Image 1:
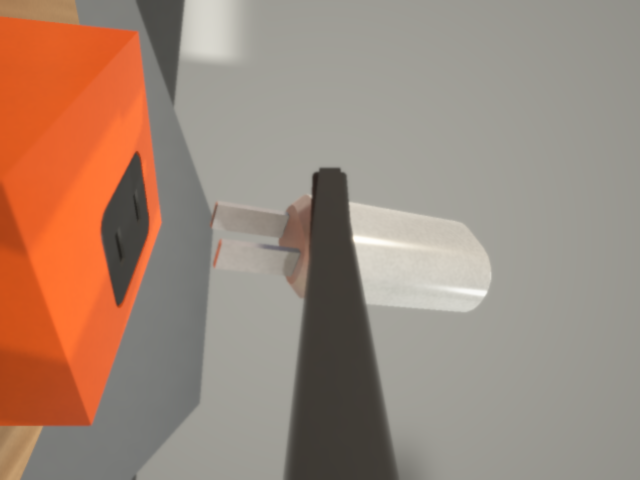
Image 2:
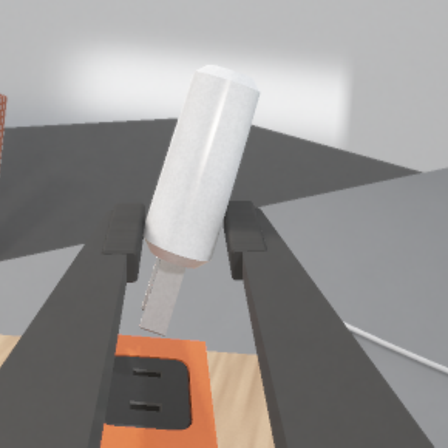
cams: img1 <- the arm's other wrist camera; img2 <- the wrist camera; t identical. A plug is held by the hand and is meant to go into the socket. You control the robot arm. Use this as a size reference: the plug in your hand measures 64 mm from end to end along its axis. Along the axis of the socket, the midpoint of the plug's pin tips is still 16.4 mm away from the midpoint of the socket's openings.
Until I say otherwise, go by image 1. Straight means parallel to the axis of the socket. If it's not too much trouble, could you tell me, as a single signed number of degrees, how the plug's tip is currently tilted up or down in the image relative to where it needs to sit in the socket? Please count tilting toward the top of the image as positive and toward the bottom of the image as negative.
+5°
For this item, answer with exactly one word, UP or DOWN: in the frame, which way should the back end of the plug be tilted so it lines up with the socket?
UP
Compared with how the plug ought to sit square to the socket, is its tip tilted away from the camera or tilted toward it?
Toward it
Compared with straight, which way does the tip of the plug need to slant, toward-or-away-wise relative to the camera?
Away from the camera
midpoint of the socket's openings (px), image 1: (129, 226)
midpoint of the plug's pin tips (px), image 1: (214, 233)
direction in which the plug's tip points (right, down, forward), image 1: [-0.91, -0.13, -0.39]
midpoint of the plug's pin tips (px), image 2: (152, 322)
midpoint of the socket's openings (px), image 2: (146, 388)
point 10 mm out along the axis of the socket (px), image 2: (150, 347)
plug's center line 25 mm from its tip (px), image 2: (184, 218)
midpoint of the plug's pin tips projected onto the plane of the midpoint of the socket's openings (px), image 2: (145, 390)
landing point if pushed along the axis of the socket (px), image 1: (128, 228)
